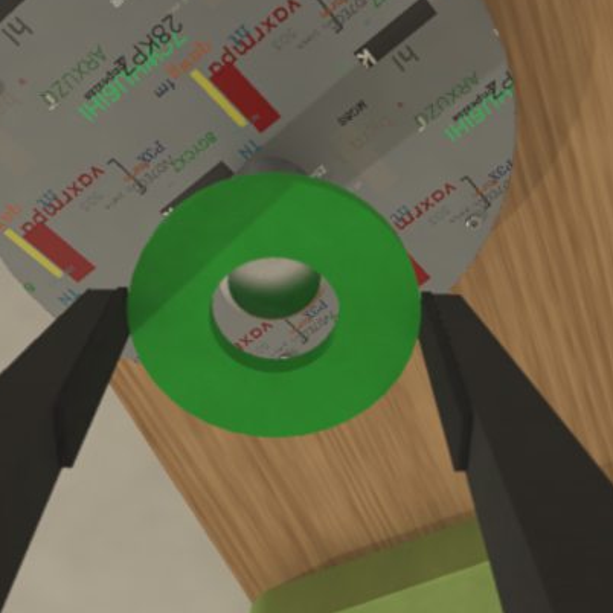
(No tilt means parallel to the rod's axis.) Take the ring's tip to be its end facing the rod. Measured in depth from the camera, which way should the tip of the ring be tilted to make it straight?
Toward the camera
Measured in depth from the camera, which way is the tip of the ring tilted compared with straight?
Away from the camera
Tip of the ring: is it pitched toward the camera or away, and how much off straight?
Away, 4°
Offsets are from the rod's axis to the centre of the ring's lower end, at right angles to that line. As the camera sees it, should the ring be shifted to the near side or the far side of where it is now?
the far side
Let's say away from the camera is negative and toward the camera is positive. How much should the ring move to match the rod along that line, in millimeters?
-1.0 mm
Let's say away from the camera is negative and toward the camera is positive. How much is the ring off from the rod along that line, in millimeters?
+1.0 mm
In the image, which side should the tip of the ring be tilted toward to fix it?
Left
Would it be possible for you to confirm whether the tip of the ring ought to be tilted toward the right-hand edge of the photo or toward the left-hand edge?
It ought to be tilted toward the left-hand edge.
